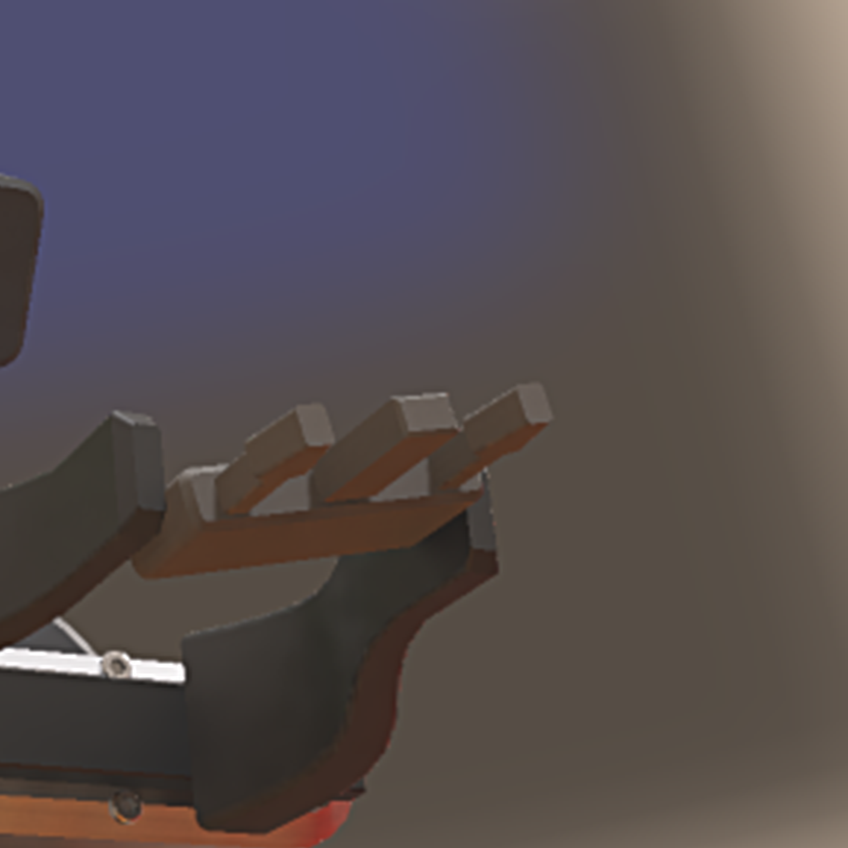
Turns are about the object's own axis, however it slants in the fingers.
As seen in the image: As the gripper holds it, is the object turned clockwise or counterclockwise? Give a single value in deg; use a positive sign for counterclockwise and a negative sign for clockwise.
13

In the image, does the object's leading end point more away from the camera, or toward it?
Toward
